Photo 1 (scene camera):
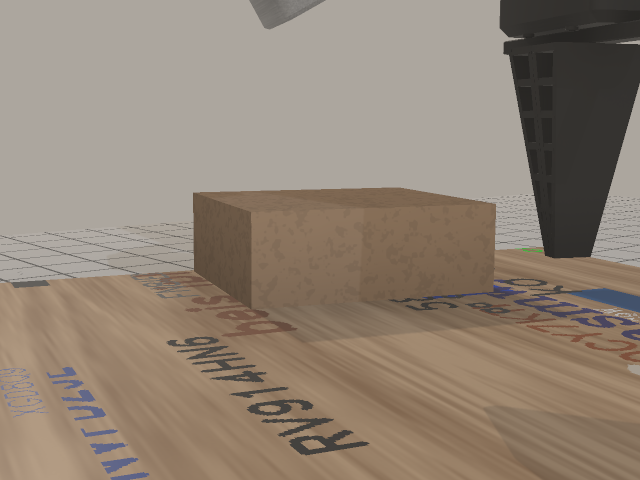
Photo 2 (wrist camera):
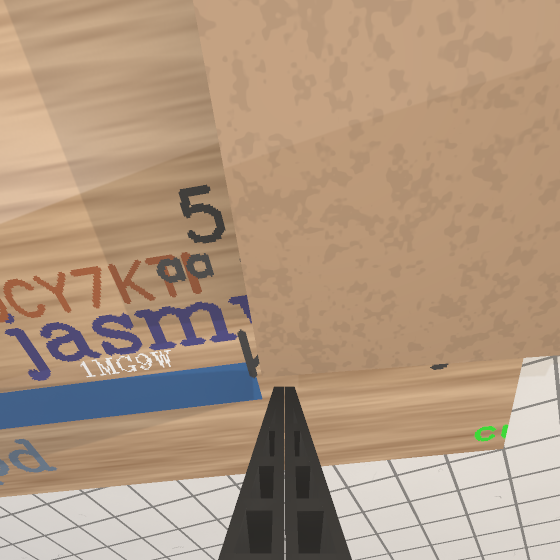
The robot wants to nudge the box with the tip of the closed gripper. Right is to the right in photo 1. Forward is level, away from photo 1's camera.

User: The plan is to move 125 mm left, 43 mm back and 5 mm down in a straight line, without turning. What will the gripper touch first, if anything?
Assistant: The box
